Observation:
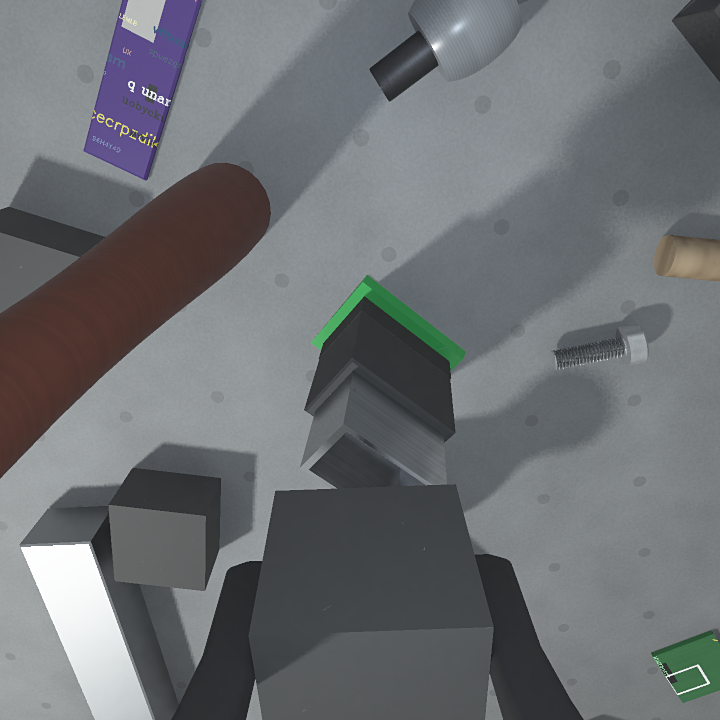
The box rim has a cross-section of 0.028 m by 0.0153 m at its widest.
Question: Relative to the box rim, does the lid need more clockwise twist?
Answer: Yes.
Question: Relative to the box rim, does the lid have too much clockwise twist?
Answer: No.
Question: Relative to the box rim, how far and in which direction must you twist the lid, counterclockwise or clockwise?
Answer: Twist it 40° clockwise.
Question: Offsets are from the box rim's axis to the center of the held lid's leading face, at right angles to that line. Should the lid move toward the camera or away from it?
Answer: away
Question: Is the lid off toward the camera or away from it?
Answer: toward
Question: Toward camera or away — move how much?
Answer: 3.0 mm away from the camera.
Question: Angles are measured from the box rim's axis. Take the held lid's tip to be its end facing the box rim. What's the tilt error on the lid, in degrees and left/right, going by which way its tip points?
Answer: 6° left
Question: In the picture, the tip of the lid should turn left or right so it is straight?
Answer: right
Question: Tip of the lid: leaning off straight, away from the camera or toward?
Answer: Away
